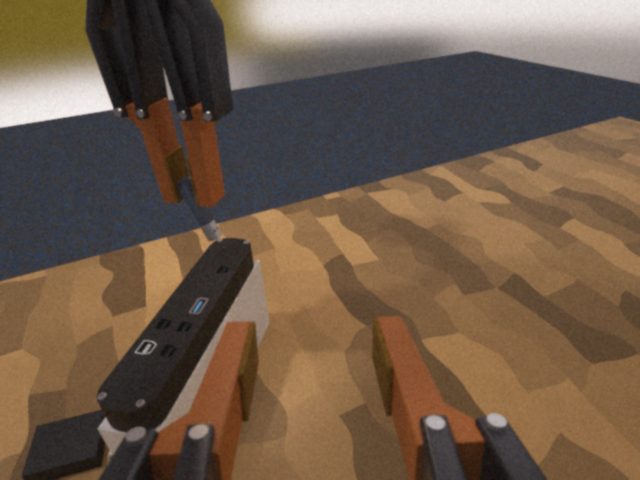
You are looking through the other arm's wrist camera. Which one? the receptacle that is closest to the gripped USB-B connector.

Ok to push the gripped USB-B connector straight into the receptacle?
No. Tilt the gripped USB-B connector's top 16° to the right and 16° nearer to the camera, pivoting on its tip. Turn it 3° anticlockwise, as seen from its top. Shift the gripped USB-B connector 0.7 mm nearer to the camera. Then push it straight in.
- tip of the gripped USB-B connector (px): x=215, y=237
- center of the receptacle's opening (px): x=223, y=269
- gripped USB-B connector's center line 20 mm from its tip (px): x=201, y=211
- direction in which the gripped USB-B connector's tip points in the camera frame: [0.38, 0.85, 0.37]
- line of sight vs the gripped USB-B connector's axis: 75°
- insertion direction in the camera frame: [0.05, 0.83, 0.55]
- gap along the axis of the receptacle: 26.1 mm
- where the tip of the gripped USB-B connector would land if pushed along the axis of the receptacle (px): x=222, y=269
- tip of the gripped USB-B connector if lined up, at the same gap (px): x=216, y=238
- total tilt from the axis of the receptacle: 22°
